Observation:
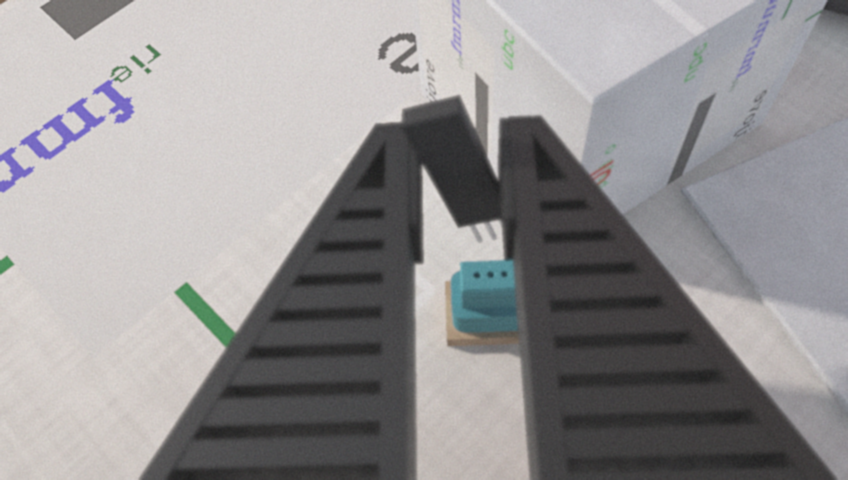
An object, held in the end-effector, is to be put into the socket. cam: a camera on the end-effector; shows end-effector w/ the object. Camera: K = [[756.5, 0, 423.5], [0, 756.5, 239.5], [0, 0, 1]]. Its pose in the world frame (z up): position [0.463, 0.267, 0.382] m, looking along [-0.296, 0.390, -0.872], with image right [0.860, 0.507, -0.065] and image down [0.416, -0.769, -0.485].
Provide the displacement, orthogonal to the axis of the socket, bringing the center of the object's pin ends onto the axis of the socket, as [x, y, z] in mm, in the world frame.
[0.0, -0.9, 0.0]
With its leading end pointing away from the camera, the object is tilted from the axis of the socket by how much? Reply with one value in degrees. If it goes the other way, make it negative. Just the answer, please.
-4
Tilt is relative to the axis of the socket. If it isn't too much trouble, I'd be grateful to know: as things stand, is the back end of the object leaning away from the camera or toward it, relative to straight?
Away
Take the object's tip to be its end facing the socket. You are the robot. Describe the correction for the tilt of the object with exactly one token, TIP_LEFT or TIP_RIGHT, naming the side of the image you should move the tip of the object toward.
TIP_LEFT
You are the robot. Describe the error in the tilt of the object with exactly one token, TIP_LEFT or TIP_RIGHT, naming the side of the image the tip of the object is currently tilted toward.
TIP_RIGHT
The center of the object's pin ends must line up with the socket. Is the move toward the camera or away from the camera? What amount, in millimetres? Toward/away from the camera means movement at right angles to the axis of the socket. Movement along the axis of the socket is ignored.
toward, 0.8 mm
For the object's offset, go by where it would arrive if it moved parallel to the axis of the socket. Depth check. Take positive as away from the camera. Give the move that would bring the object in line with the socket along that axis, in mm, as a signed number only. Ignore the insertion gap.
-0.8
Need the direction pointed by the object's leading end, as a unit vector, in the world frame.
[0.28, 0.07, -0.96]
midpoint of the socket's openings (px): (491, 274)
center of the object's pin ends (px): (494, 238)
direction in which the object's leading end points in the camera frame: [0.34, 0.53, 0.78]
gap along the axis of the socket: 12.5 mm
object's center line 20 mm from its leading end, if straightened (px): (496, 173)
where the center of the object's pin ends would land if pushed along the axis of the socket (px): (493, 270)
